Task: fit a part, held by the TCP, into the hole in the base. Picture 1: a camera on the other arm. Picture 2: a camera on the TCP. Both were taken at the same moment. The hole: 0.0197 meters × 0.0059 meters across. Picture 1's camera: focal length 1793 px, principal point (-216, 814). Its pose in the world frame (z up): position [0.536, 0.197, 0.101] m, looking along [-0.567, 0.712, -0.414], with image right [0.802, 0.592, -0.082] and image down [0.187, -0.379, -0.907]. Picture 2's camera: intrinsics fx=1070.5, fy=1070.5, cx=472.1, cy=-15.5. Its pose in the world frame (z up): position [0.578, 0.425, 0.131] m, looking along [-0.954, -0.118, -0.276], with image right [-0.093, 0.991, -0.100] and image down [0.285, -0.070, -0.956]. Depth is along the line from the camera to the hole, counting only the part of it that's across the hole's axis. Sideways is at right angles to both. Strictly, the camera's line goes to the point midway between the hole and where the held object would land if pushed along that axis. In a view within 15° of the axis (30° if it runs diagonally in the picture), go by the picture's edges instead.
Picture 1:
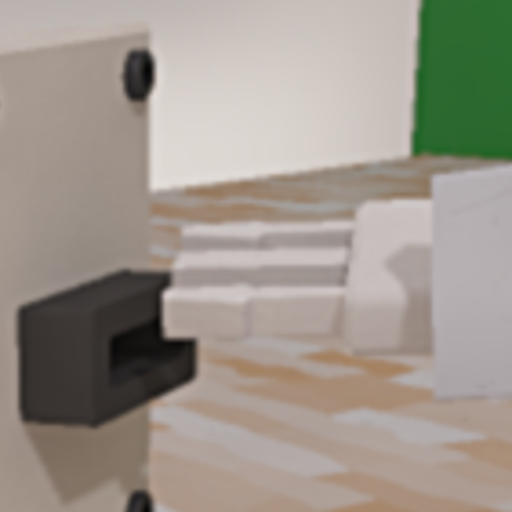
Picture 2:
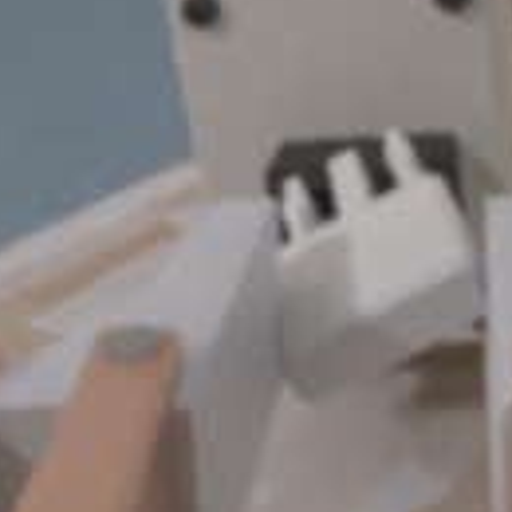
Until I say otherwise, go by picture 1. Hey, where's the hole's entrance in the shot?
(147, 346)

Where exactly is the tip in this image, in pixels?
(174, 280)

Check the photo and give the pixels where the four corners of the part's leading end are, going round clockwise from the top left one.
(183, 225), (184, 266), (164, 338), (163, 296)

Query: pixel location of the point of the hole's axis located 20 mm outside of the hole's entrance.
(316, 354)

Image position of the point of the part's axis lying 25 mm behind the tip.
(409, 275)

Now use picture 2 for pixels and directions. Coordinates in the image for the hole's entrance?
(360, 205)

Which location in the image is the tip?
(348, 168)

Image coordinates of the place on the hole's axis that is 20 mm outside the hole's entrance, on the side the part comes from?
(329, 282)

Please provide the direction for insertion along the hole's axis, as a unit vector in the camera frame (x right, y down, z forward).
[0.09, -0.29, 0.95]

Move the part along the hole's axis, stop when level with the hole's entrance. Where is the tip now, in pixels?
(353, 158)

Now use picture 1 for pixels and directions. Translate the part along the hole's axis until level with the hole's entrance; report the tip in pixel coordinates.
(148, 280)

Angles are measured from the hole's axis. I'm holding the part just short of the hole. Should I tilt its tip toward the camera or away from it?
Away from the camera.

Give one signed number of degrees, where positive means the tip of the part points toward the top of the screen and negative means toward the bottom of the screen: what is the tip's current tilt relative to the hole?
-3

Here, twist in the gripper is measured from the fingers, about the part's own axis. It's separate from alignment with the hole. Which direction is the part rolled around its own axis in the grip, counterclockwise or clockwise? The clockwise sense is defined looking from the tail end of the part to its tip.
counterclockwise

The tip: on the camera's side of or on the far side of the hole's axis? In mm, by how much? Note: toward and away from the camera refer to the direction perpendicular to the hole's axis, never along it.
camera's side, 1.4 mm

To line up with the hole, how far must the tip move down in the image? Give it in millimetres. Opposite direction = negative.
7.3

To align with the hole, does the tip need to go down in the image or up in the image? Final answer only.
down

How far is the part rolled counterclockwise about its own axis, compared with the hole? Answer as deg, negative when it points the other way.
18

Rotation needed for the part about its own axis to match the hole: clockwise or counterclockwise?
clockwise
